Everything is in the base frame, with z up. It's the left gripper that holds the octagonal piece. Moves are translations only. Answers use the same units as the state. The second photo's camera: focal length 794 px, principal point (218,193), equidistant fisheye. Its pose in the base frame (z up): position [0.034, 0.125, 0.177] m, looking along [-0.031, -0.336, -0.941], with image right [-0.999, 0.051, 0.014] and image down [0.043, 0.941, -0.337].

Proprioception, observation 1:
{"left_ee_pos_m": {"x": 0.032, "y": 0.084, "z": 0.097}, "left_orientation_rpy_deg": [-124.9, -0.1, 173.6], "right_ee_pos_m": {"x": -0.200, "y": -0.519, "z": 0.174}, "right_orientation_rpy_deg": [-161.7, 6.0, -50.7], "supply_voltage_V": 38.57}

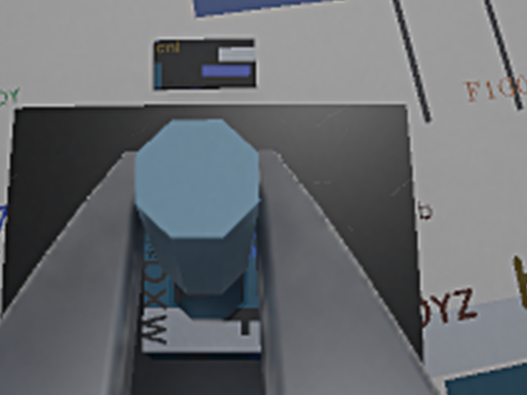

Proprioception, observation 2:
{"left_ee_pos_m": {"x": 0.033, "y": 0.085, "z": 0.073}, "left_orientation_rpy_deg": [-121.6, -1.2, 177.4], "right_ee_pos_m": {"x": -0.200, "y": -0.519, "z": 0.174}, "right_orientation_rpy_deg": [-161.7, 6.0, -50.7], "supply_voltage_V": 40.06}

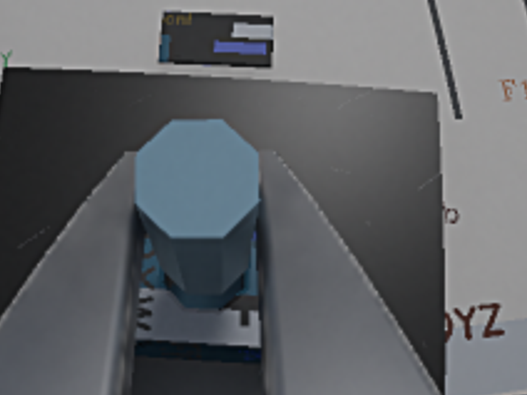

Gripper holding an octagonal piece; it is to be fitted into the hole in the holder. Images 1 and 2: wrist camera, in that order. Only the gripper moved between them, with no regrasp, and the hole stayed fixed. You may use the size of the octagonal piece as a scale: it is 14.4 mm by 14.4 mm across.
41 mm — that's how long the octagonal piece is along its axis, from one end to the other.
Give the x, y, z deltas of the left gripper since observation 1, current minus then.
{"x": 0.001, "y": 0.001, "z": -0.024}
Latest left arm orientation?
[-121.6, -1.2, 177.4]
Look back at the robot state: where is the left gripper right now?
{"x": 0.033, "y": 0.085, "z": 0.073}
